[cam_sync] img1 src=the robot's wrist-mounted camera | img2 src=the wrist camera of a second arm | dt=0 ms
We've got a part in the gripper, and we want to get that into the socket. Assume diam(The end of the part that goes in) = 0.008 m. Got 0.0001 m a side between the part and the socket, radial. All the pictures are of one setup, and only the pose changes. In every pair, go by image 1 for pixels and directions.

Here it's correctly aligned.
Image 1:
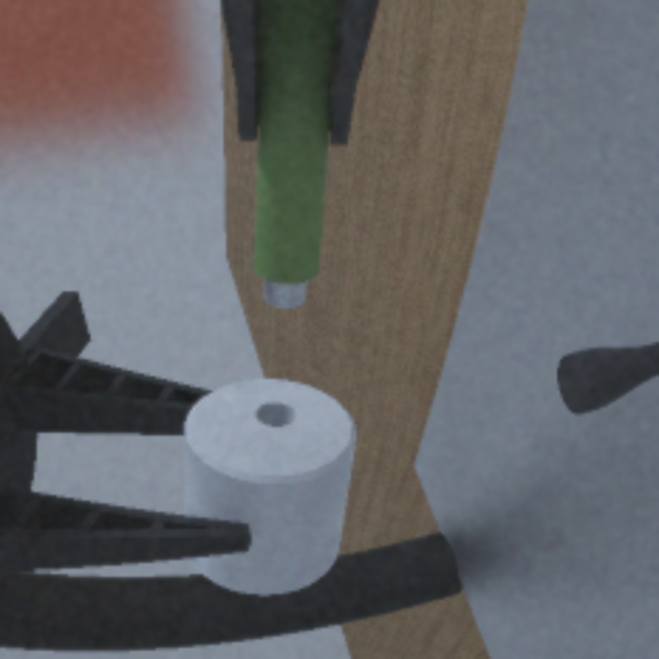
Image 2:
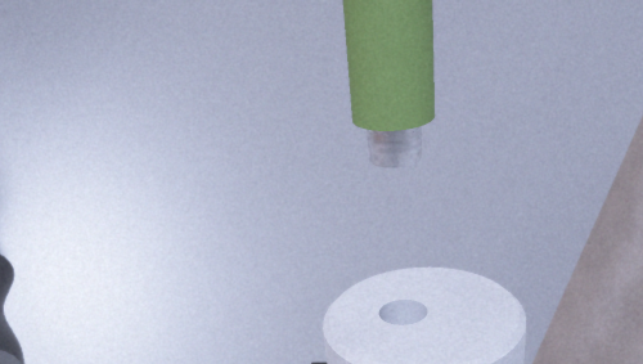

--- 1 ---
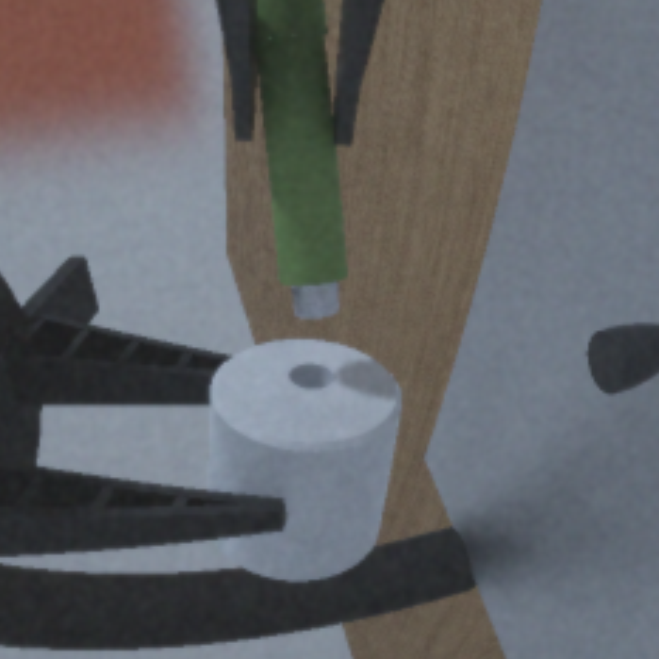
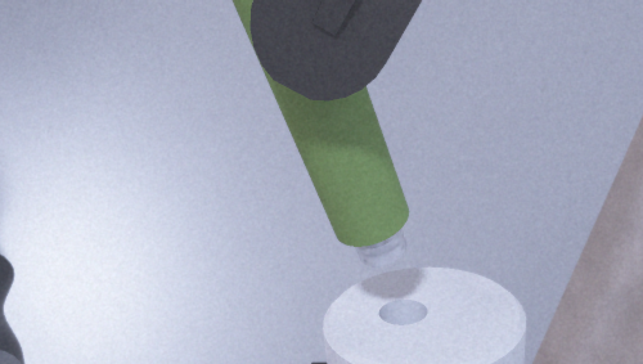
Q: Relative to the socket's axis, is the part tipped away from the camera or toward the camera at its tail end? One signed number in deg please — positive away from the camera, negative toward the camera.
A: 15
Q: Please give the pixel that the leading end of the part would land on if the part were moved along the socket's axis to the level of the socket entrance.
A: [311, 368]

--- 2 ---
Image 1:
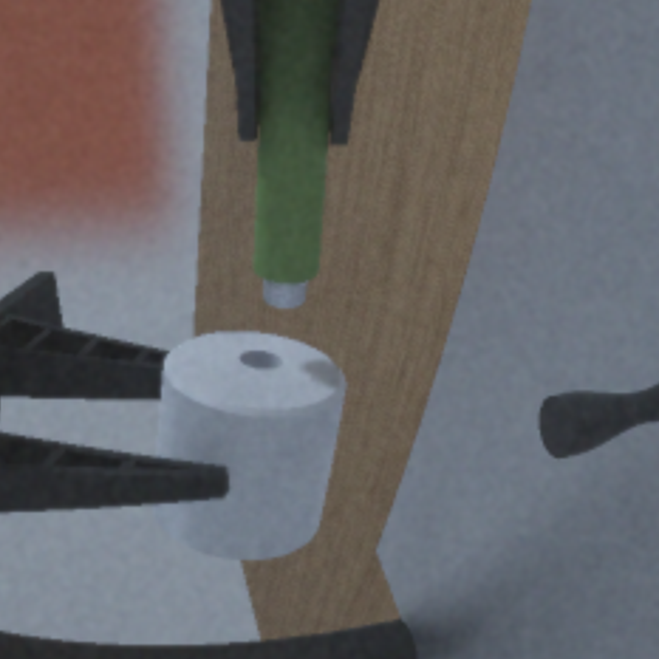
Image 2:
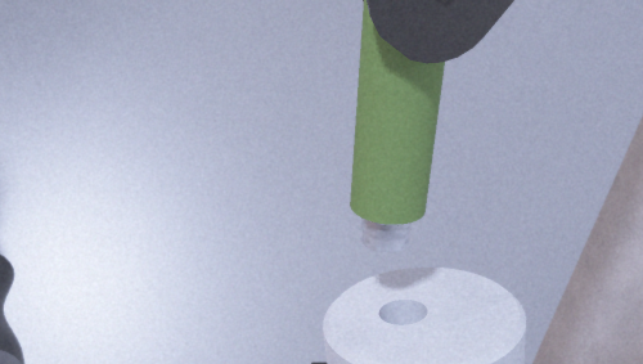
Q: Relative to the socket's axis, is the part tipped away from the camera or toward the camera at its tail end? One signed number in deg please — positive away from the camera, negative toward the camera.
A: -8
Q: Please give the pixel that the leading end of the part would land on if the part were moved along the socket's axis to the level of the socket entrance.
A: [276, 356]

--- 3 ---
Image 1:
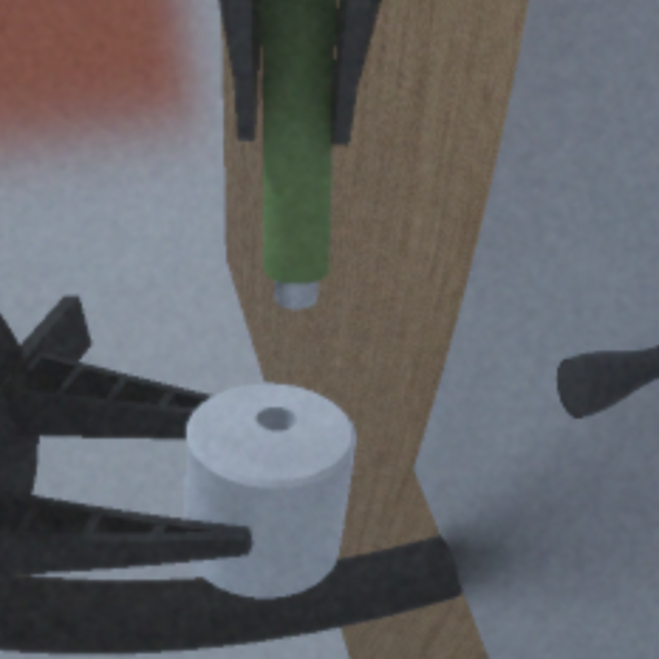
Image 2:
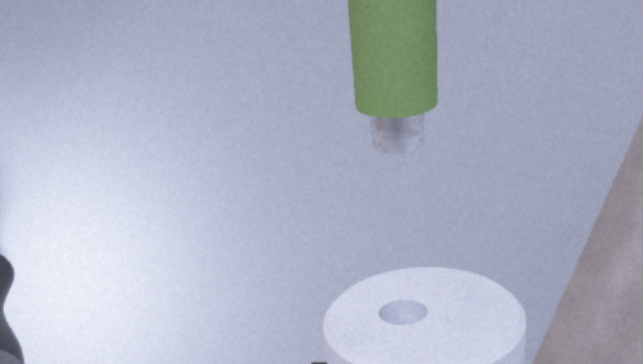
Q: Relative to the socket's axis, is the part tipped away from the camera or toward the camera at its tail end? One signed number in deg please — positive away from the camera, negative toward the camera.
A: 0
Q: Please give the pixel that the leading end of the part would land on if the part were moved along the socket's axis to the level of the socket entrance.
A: [286, 421]
